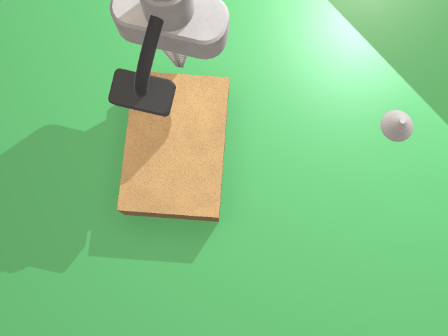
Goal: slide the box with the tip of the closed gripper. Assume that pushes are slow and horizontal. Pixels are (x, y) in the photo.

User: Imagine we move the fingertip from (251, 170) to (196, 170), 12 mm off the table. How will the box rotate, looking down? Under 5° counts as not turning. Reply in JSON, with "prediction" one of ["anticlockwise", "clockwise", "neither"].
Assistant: {"prediction": "clockwise"}
